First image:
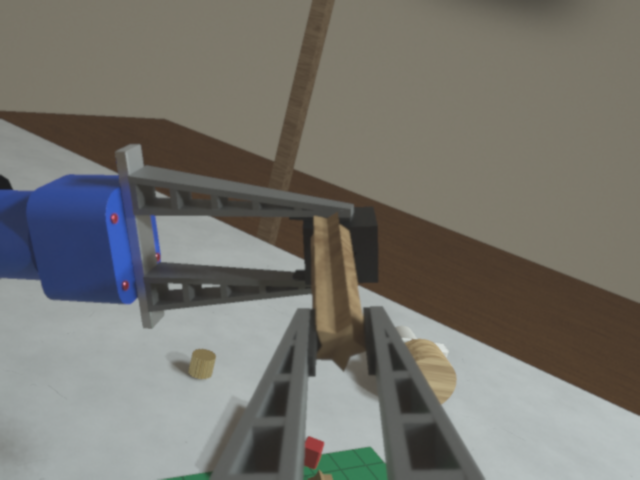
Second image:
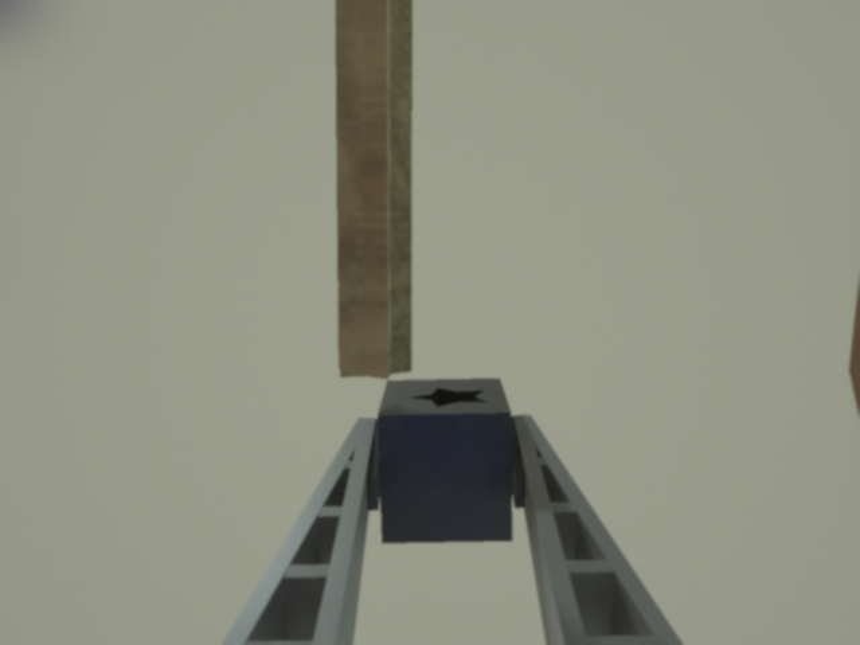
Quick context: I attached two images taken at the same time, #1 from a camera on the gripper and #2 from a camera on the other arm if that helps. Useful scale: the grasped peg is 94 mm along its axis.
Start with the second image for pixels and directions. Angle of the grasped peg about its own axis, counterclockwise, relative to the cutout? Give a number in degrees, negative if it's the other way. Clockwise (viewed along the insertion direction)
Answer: -27
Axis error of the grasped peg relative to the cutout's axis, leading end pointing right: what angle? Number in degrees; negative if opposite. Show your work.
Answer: Leading end at [371, 372]
50 mm back along its center line: [370, 137]
If it were straight, that would be at [363, 137]
The difference has a component of 6.8 px right
At about 4.79 px/mm, that's 6.8 / 4.79 = 1.4 mm
Its back end leans asin(1.4 / 50) = 2° that way, so its leading end points left
=> -2
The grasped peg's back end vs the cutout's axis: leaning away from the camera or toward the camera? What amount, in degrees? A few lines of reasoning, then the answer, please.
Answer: If it were straight, the grasped peg would be seen about 78° from end-on
It's seen about 79° from end-on
Its back end leans 79 - 78 = 1° away from the camera, so its leading end points toward the camera
=> Away, 1 degree
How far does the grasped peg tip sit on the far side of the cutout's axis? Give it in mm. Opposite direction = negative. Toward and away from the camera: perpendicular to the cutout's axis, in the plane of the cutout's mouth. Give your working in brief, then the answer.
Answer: The second image: leading end at [371, 372], cutout at [451, 396]
The first image: leading end at [328, 228], cutout at [336, 259]
Let g be the gap along the axis, d the offset away from the second image's camera, and s the offset to the right in the second image
s ≈ -17.3 mm
In the second image it looks 5.6 mm out along the axis: 0.97 g + 0.23 d + 0.01 s = 5.6
In the first image it looks -2.7 mm across the axis (right is positive): 1.0 d + 0.01 s = -2.7
Solving: g = 6.6 mm, d = -2.5 mm
=> -2.5
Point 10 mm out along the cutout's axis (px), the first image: [337, 268]
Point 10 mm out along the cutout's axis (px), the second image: [450, 352]
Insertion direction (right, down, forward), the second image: [0.02, 0.99, 0.15]
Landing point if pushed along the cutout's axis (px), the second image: [372, 401]
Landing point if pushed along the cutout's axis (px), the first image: [328, 223]
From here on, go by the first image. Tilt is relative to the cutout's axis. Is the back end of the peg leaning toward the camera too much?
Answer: No
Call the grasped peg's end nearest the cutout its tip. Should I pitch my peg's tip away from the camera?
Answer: Yes.
